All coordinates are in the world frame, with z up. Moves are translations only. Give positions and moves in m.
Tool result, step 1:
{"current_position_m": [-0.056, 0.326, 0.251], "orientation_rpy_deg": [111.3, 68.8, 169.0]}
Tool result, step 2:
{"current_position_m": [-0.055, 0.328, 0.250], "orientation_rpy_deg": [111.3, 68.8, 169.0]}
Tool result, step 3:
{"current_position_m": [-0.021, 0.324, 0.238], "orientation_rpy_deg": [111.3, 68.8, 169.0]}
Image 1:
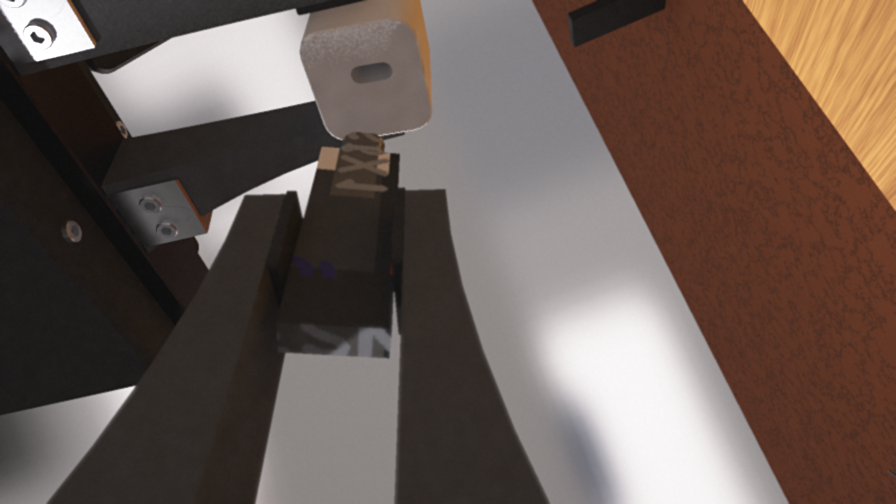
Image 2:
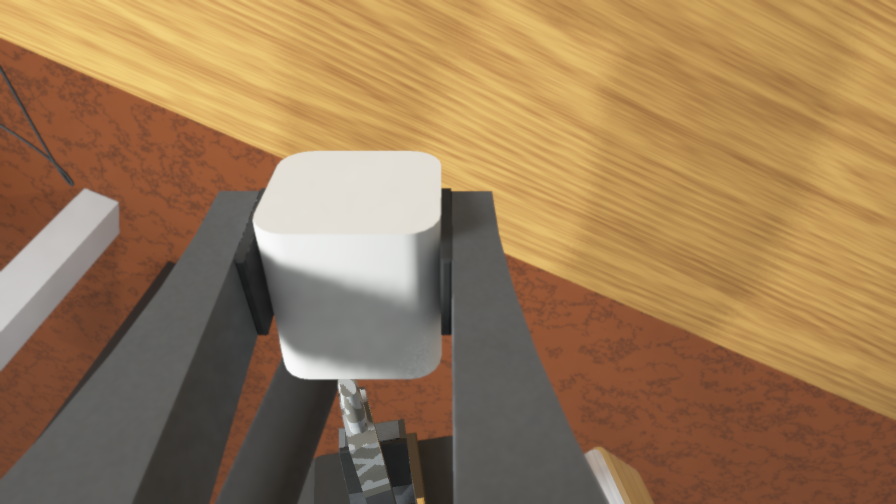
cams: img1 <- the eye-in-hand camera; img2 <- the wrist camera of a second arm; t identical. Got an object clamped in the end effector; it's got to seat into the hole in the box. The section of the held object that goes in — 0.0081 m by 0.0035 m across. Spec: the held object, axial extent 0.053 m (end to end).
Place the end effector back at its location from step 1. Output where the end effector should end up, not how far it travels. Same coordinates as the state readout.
[-0.056, 0.326, 0.251]
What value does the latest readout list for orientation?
[111.3, 68.8, 169.0]
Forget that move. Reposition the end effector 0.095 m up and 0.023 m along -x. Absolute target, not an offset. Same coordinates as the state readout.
[-0.044, 0.324, 0.333]
